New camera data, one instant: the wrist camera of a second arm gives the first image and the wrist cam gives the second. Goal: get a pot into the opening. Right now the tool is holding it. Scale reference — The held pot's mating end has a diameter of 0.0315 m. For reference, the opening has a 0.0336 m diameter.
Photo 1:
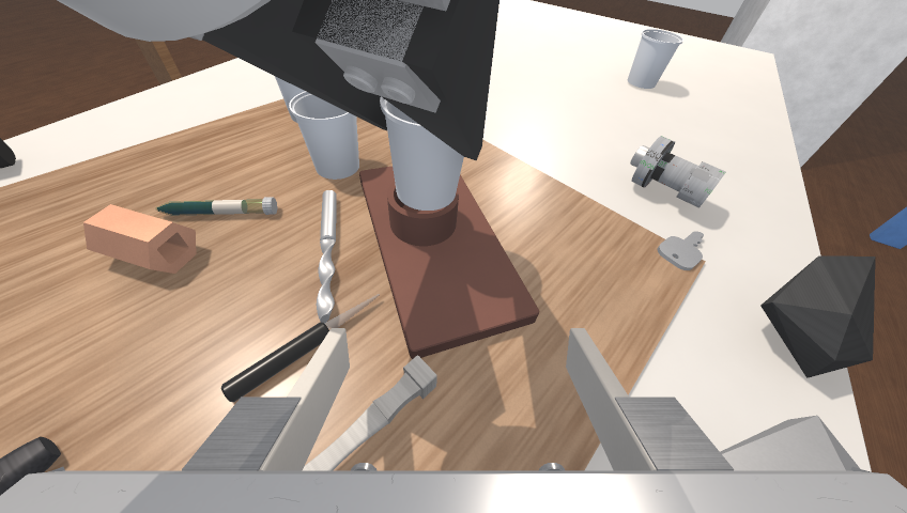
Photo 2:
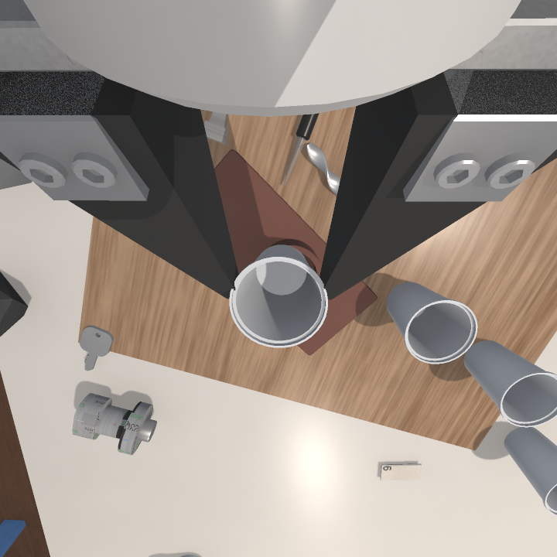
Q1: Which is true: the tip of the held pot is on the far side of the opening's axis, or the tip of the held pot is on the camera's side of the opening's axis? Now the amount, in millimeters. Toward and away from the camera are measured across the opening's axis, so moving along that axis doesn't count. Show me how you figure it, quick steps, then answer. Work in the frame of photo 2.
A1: Photo 2: tip at x=281, y=271, opening at x=290, y=277
Photo 1: tip at x=426, y=190, opening at x=423, y=193
Let g be the gap along the axis, d the offset away from photo 2's camera, and s the offset to the right in photo 2
s ≈ -5.3 mm
In photo 2 it looks -4.2 mm out along the axis: 0.3 g + 0.95 d + 0.05 s = -4.2
In photo 1 it looks 1.6 mm out along the axis: 0.77 g + 0.57 d + 0.29 s = 1.6
Solving: g = 9.3 mm, d = -7.1 mm
=> 7.1 mm to the camera's side

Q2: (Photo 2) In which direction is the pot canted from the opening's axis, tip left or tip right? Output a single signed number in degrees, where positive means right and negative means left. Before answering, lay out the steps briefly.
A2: Tip at x=281, y=271
30 mm back along its center line: x=279, y=288
If it were straight, that would be at x=281, y=288
The difference has a component of 1.4 px left
At about 2.05 px/mm, that's 1.4 / 2.05 = 0.7 mm
Its back end leans asin(0.7 / 30) = 1° that way, so its tip points right
=> 1

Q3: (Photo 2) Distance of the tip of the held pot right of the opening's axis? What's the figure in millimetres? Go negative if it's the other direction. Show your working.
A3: Tip at x=281, y=271, opening at x=290, y=277
Gap along the axis ≈ 9.4 mm
Pushed straight in, it lands at x=281, y=266
Its miss has a component of 8.6 px left
Scale that way ≈ 1.61 px/mm
Offset = 8.6 / 1.61 = 5.3 mm
=> -5.3
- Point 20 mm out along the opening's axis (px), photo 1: x=423, y=164
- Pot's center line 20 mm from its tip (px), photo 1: x=427, y=159
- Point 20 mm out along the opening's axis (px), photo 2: x=291, y=288
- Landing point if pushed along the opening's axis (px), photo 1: x=426, y=203

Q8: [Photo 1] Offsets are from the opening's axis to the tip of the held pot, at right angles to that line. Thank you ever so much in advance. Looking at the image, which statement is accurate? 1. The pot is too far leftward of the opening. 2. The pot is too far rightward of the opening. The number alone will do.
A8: 2

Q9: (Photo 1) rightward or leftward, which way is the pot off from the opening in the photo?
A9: rightward
